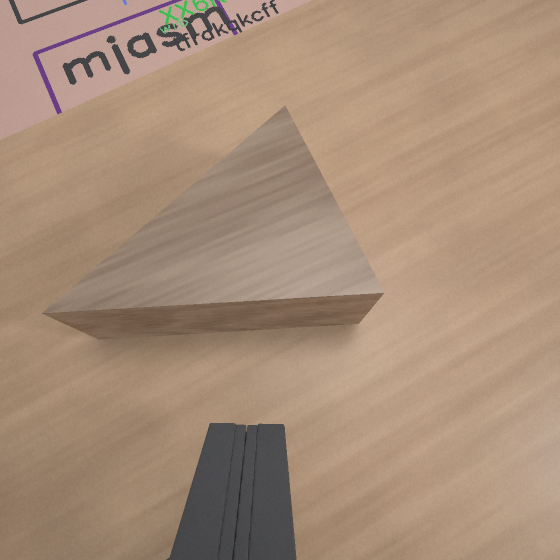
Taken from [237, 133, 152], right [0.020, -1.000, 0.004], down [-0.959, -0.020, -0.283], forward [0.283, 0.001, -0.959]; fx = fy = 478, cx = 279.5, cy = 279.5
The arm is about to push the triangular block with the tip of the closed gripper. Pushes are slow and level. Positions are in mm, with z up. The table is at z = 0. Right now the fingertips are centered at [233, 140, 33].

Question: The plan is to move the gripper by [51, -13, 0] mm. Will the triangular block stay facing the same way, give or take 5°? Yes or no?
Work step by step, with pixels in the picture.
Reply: The push goes from [247, 439] to [304, 236].
In the picture, it goes mostly up.
The center of mass is at [245, 256]. Projected to the push's height, it's at [241, 239].
The push's line passes right of the center of mass.
Pushing up, right of the center of mass, turns it counterclockwise.
Answer: No
